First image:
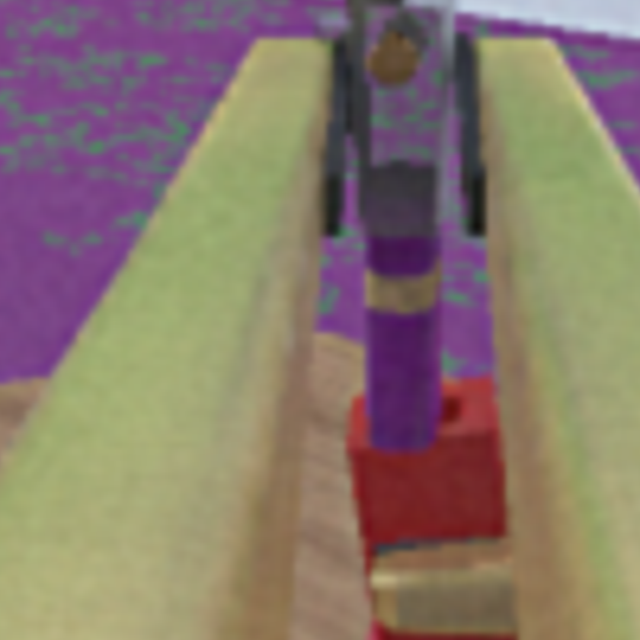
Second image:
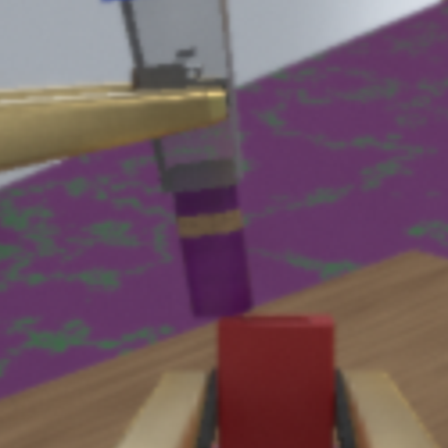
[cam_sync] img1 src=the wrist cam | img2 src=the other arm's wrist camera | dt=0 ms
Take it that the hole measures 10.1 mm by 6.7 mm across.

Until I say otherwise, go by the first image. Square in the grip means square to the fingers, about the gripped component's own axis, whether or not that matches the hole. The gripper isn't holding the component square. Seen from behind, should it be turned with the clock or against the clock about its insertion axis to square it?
It should be turned against the clock.
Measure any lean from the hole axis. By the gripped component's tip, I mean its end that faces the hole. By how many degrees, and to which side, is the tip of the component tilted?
9° to the left
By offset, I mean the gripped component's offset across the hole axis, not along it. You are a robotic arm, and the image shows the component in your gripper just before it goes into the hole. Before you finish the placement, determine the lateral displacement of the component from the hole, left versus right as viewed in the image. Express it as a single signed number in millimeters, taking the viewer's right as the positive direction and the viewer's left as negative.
-1.8 mm
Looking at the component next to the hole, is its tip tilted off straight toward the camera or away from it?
Its tip is tilted off away from the camera.
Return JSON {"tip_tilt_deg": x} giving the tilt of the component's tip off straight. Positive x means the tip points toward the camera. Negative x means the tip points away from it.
{"tip_tilt_deg": -9}
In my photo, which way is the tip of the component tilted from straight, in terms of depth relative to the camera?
Away from the camera
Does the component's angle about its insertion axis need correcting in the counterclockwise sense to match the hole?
Yes.
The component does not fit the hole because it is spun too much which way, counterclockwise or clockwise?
clockwise
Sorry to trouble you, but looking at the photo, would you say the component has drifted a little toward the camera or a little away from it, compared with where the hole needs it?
toward
